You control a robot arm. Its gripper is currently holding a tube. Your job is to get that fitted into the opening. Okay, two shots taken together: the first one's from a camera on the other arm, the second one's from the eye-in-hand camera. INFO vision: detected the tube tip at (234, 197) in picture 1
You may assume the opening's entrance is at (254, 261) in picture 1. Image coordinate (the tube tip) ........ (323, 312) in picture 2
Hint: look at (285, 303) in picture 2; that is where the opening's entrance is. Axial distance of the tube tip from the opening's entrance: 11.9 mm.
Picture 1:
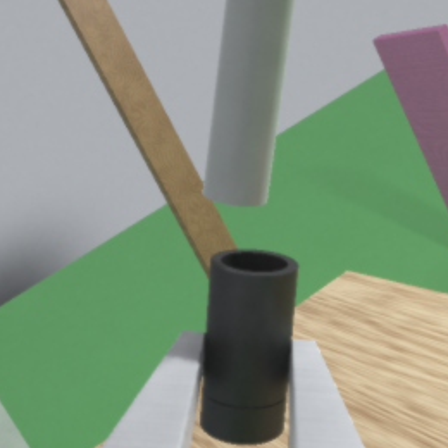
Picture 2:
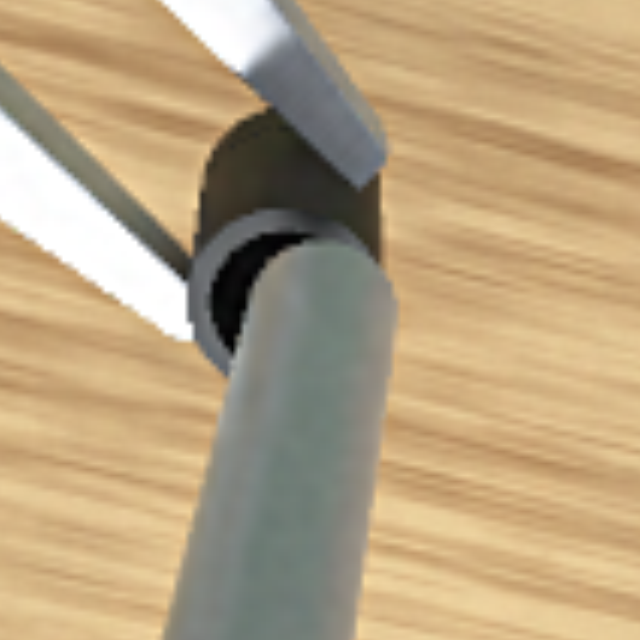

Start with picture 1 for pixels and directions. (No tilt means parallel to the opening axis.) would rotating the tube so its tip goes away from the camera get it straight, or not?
no
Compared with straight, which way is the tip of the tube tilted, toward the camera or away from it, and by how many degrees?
Away from the camera, 2°
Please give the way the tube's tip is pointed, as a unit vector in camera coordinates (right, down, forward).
[-0.13, 0.95, 0.29]
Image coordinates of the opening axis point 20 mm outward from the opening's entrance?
(262, 155)
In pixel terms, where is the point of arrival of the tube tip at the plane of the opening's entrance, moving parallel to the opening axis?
(230, 259)
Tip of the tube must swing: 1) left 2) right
2
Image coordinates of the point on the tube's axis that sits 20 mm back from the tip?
(248, 87)
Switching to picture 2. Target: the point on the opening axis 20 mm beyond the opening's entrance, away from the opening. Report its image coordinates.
(281, 383)
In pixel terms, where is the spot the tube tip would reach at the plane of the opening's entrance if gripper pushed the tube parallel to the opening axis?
(324, 267)
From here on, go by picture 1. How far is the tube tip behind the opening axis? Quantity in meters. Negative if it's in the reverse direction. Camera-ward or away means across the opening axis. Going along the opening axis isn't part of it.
0.000
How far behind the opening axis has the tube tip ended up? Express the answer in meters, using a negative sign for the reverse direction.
0.000
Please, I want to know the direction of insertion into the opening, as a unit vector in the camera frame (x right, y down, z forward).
[-0.08, 0.96, 0.26]
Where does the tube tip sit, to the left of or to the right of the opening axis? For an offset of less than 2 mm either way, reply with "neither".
Left
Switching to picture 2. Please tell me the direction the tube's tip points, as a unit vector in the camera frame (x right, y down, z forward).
[0.10, -0.34, 0.93]
